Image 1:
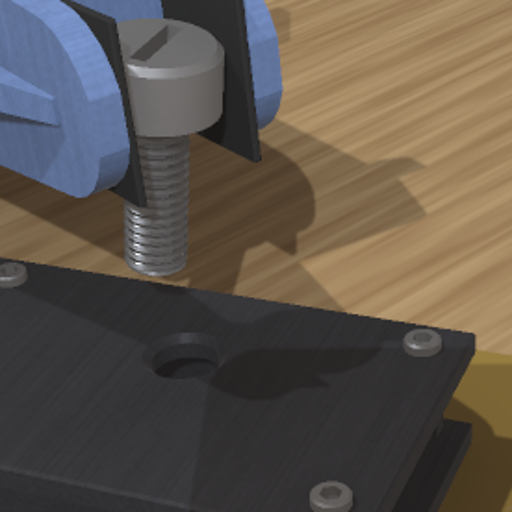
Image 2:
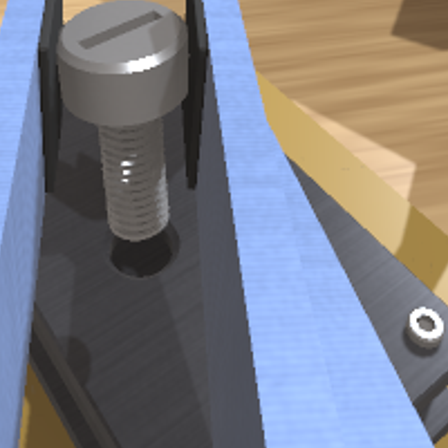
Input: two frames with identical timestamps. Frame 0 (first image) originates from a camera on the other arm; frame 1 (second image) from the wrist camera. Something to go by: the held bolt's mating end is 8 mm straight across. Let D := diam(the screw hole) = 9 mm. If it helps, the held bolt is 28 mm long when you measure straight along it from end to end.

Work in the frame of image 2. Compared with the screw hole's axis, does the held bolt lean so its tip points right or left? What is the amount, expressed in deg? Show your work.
Tip at (138, 218)
20 mm back along its center line: (126, 88)
If it were straight, that would be at (138, 99)
The difference has a component of 11.4 px left
At about 8.55 px/mm, that's 11.4 / 8.55 = 1.3 mm
Its rear end leans asin(1.3 / 20) = 4° that way, so its tip points right
Answer: 4 degrees right
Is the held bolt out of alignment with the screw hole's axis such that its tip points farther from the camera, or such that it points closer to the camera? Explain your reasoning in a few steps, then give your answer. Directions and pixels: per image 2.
If it were straight, the held bolt would be seen about 40° from end-on
It's seen about 46° from end-on
Its rear end leans 46 - 40 = 6° farther from the camera, so its tip points closer to the camera
Answer: Closer
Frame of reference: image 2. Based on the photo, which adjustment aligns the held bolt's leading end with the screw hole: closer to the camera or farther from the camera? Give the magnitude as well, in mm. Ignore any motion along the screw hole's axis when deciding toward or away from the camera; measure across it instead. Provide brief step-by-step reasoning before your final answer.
Image 2: tip at (138, 218), screw hole at (141, 244)
Image 1: tip at (155, 261), screw hole at (184, 355)
Let g be the gap along the axis, d the offset away from image 2's camera, and s the offset to the right in image 2
s ≈ -0.3 mm
In image 2 it looks 3.1 mm out along the axis: 0.62 g + 0.78 d = 3.1
In image 1 it looks 12.0 mm out along the axis: 0.85 g - 0.46 d - 0.27 s = 12.0
Solving: g = 11.3 mm, d = -5.0 mm
Answer: 5.0 mm farther
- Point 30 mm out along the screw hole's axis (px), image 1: (160, 133)
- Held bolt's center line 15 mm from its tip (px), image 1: (156, 151)
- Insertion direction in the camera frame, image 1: [0.05, 0.77, 0.64]
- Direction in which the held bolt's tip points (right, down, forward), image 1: [-0.07, 0.74, 0.67]
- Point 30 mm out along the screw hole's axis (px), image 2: (140, 78)
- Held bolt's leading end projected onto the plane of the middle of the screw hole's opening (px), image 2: (139, 276)
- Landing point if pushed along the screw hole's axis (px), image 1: (165, 338)
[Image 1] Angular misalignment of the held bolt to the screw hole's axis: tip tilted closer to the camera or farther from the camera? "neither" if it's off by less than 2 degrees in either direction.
Farther
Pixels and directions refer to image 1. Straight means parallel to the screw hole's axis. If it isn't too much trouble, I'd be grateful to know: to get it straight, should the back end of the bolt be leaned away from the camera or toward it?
Away
